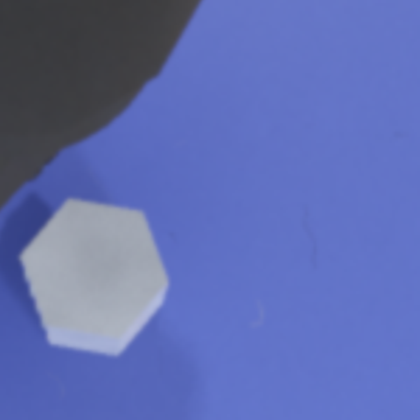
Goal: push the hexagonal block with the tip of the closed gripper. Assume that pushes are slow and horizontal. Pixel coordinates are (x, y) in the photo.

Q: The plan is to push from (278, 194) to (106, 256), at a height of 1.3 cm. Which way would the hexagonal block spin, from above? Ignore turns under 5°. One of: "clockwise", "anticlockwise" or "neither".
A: anticlockwise
